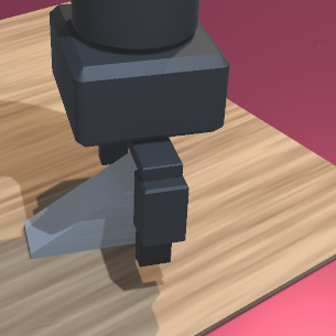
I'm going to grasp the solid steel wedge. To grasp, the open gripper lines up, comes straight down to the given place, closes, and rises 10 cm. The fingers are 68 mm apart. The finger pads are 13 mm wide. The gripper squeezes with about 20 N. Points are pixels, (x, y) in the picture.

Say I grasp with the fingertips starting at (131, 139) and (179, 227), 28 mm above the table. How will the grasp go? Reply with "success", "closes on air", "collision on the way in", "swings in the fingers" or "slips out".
success
